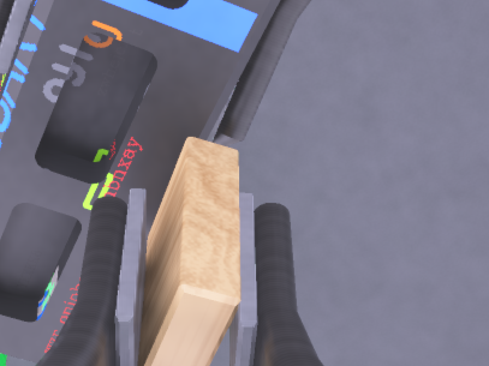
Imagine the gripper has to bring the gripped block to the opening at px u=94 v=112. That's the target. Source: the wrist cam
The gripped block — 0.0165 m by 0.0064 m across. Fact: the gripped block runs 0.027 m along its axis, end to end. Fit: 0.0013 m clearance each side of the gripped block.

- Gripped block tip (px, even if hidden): (191, 194)
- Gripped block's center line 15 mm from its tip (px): (188, 275)
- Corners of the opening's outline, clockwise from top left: (86, 27), (162, 56), (101, 187), (30, 164)
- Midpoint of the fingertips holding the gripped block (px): (189, 240)
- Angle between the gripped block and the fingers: 0°
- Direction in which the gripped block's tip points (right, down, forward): [0.04, -0.66, 0.75]
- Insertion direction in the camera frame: [-0.04, -0.65, 0.76]
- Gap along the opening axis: 1.2 mm
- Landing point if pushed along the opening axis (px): (191, 188)

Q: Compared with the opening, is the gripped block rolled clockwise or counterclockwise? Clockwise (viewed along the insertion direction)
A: Counterclockwise

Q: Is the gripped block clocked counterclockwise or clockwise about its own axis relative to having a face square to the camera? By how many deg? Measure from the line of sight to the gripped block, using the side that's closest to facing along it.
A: 17° clockwise

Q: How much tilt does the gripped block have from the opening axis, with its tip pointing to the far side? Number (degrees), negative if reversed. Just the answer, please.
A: -1

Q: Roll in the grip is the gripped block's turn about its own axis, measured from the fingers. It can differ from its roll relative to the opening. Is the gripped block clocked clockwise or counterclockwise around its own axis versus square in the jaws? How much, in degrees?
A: 17° clockwise

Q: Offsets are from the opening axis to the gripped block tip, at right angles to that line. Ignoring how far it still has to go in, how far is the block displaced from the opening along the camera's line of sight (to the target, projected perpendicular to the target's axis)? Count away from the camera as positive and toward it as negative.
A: +11.0 mm

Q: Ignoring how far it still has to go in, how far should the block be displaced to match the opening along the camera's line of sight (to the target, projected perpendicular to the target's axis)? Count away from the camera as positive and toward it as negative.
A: -11.0 mm

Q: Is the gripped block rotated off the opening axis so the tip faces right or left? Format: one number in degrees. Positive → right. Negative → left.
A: 4

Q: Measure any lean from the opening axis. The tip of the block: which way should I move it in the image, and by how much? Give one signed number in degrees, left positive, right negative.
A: 4°
